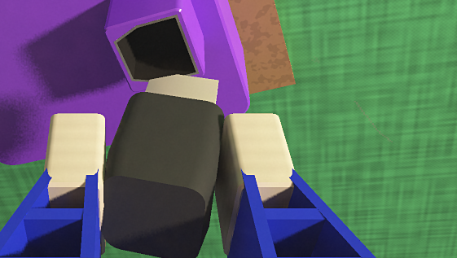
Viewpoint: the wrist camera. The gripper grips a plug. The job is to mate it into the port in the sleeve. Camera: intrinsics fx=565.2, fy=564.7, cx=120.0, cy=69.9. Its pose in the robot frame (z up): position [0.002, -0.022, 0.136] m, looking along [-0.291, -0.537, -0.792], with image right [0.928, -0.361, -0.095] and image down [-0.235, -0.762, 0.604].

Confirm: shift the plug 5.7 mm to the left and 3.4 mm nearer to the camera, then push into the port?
Not yet. Tilt the plug's rear end 8.0 deg to the right and 5.5 deg further from the camera, pivoting on its tip. Roll it 21.5 deg anticlockwise, as seen from its rear end. Then make that move, and guide it straight in.
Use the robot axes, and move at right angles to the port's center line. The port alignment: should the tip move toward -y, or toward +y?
+y
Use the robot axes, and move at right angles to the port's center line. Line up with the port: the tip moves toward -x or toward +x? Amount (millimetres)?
-x, 4.2 mm
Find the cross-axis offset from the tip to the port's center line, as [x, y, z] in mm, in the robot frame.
[-4.2, 5.2, 0.0]
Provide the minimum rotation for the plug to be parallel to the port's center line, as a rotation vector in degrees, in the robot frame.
[8, 6, 0]
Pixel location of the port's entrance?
x=155, y=53
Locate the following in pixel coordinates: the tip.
x=181, y=104
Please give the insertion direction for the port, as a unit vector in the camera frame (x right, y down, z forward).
[0.10, -0.60, 0.79]
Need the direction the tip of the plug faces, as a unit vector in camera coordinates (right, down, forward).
[0.23, -0.51, 0.83]
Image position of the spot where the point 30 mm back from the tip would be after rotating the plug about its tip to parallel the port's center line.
x=179, y=233
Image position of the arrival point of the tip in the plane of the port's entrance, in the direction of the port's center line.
x=181, y=68
